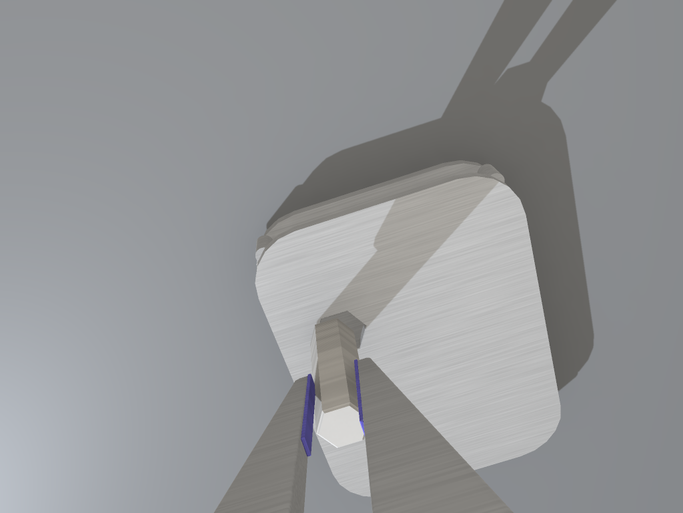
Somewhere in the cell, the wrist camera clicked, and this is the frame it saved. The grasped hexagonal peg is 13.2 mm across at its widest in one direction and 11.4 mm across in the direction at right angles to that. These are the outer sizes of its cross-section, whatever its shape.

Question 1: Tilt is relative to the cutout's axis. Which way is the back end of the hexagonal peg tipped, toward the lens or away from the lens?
Toward the lens

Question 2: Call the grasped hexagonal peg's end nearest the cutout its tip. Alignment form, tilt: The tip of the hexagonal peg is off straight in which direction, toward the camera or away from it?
The tip is off straight by 2.3° away from the camera.

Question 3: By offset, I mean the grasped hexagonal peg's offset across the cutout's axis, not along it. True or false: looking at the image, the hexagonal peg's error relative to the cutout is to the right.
False
